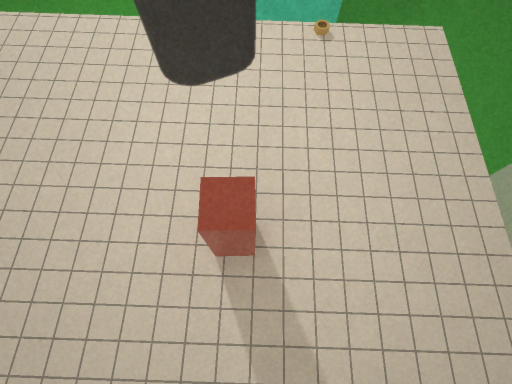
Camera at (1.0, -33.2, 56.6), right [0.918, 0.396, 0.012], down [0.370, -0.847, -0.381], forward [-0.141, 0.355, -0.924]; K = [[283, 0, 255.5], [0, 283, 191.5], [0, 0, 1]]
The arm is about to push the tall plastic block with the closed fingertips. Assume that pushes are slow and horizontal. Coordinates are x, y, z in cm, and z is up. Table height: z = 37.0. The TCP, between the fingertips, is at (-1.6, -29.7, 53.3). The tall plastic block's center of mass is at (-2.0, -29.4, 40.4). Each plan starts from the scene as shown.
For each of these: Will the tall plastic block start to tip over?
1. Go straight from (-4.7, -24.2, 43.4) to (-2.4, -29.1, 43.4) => Yes.
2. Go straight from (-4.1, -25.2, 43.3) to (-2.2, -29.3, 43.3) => Yes.
